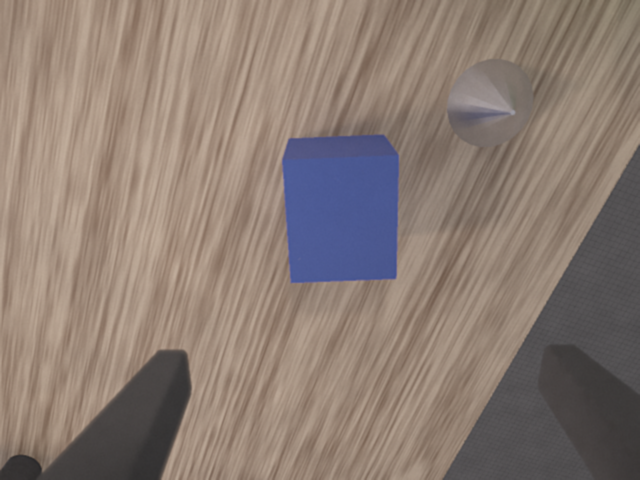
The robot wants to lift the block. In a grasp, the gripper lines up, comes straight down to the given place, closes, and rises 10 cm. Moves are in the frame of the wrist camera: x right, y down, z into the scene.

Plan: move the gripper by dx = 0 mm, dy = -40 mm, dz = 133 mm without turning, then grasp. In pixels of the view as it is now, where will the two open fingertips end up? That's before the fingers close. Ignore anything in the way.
(259, 220) and (420, 218)

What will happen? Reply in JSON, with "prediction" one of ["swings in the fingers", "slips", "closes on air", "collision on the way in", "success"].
{"prediction": "success"}
